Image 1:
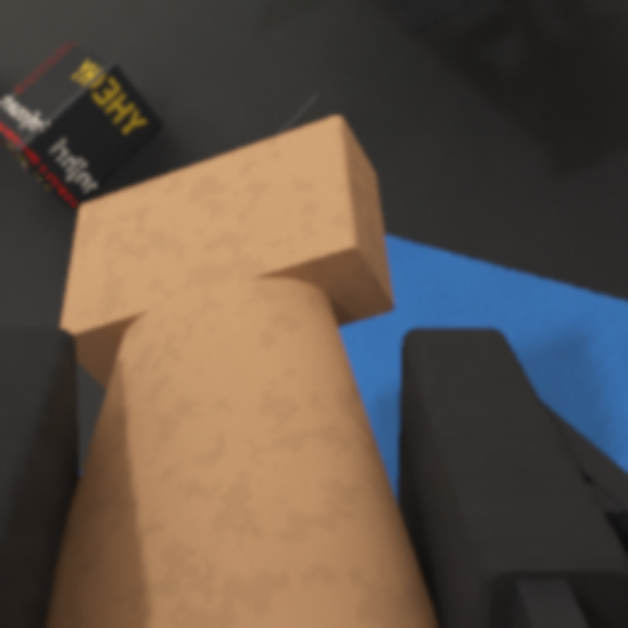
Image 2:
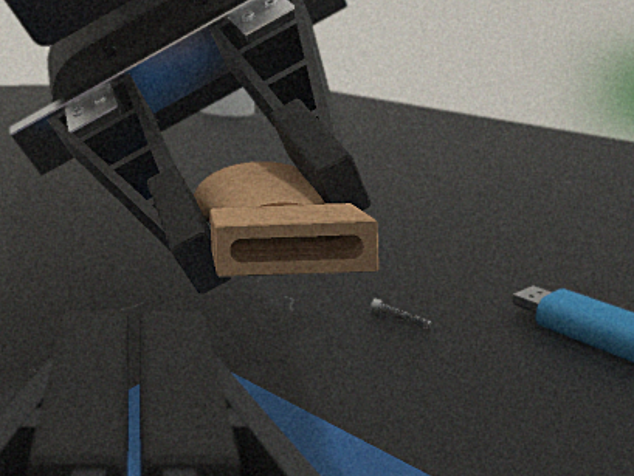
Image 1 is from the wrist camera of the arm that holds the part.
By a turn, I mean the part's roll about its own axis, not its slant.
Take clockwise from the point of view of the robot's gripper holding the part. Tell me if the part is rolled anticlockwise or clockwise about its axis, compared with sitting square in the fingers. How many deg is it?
26° anticlockwise

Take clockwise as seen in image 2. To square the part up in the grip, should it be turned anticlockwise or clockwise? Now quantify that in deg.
26° anticlockwise

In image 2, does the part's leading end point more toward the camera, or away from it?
toward

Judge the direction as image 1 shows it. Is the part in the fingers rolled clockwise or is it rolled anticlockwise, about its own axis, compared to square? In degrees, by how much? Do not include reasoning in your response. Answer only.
26° anticlockwise
